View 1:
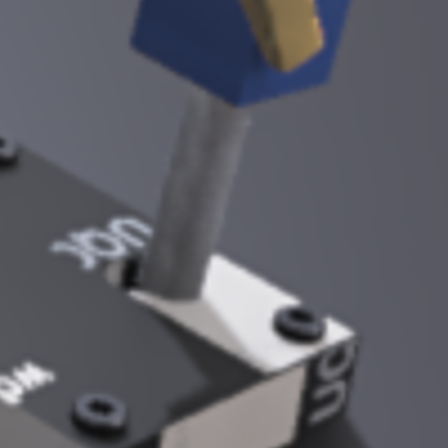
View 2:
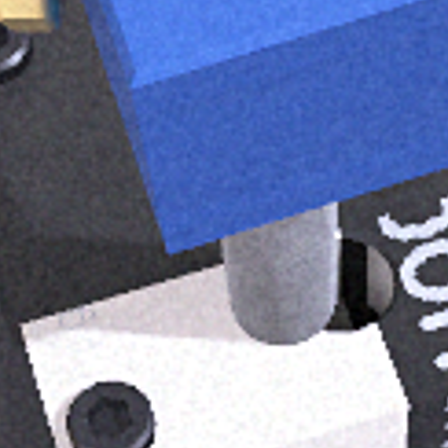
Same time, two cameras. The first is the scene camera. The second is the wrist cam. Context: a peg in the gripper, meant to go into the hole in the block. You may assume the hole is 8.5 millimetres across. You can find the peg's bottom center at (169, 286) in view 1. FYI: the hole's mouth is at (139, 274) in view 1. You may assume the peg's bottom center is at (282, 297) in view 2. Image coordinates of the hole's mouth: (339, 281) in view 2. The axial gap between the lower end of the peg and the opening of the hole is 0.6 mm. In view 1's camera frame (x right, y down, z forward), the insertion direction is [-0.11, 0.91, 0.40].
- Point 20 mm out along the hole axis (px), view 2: (338, 129)
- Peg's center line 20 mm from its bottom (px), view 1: (207, 143)
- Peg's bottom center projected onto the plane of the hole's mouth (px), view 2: (283, 301)
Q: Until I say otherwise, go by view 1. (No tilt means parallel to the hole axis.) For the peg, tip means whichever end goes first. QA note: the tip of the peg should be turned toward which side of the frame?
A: Right
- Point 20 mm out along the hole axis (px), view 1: (163, 133)
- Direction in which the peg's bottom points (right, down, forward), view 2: [0.04, 0.26, 0.96]
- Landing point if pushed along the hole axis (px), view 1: (169, 290)
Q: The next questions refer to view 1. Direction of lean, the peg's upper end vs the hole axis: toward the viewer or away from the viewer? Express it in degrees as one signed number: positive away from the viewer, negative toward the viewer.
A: +3
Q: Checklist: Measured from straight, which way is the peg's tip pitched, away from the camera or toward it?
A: The tip is pitched 3° toward the camera.
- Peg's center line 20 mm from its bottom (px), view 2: (272, 172)
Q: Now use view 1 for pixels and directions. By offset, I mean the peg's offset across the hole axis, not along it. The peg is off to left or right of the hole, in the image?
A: Right
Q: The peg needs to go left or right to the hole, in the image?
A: Left
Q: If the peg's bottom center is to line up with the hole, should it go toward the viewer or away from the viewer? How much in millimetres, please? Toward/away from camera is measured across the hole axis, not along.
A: 3 mm away
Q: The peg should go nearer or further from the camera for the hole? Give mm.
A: Further, 3 mm.
